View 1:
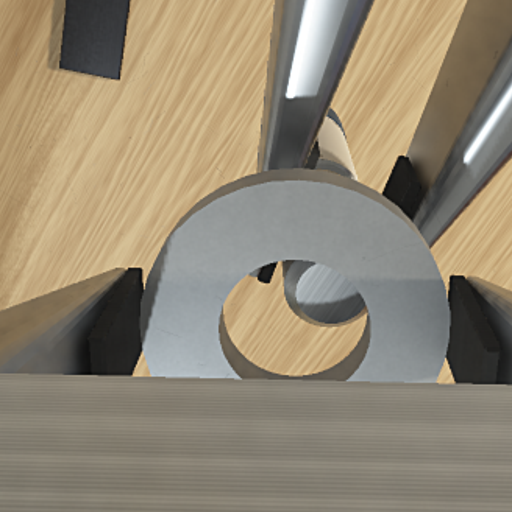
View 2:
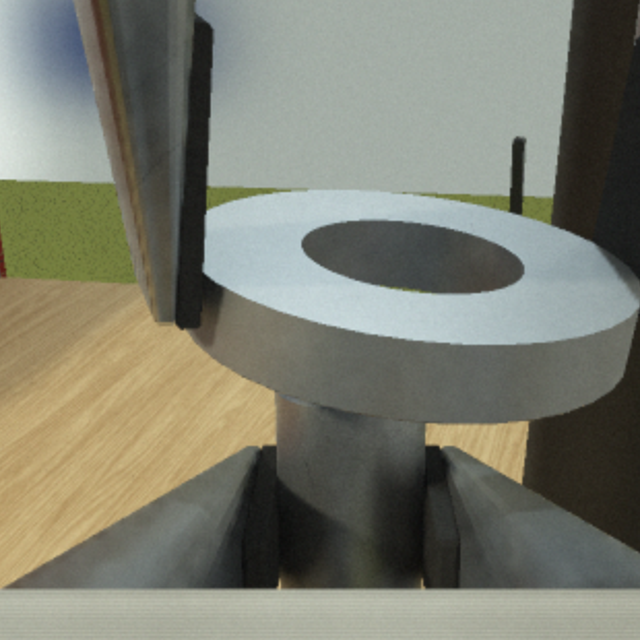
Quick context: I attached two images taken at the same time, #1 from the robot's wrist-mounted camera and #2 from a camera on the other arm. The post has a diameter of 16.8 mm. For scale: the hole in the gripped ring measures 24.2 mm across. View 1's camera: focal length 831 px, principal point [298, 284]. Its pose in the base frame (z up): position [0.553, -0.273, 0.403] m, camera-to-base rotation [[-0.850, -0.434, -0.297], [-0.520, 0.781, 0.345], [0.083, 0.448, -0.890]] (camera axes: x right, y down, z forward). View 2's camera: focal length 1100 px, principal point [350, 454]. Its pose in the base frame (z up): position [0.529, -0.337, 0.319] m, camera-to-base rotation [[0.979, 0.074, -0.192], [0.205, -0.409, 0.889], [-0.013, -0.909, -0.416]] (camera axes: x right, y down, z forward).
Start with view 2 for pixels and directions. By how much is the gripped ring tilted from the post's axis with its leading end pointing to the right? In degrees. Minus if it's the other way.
-6
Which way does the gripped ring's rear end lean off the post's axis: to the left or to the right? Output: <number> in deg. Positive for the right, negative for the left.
6
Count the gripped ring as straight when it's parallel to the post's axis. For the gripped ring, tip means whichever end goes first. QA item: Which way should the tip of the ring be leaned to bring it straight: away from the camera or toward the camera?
The tip should be leaned 7° toward the camera.
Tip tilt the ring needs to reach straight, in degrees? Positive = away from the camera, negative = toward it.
-7°
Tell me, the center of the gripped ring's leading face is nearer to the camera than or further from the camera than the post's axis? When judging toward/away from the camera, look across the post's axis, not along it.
Further
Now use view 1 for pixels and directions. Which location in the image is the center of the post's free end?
[333, 292]
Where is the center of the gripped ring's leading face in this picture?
[295, 311]
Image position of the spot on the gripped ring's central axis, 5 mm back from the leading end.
[295, 323]
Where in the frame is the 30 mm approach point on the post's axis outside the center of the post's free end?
[352, 399]
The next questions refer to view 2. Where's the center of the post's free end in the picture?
[350, 368]
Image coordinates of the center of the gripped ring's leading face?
[403, 324]
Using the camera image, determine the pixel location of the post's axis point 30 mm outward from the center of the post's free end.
[349, 79]
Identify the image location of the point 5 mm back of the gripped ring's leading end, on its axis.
[409, 281]
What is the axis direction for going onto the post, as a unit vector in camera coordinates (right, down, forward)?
[0.00, 0.93, 0.36]
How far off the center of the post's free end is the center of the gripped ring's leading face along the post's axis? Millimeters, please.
4.0 mm
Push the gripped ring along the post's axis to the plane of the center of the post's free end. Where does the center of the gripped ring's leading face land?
[403, 359]
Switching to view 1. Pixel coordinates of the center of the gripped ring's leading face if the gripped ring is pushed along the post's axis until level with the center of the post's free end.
[294, 299]
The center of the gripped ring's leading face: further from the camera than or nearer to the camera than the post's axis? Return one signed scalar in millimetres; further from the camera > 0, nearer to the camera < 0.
0.3
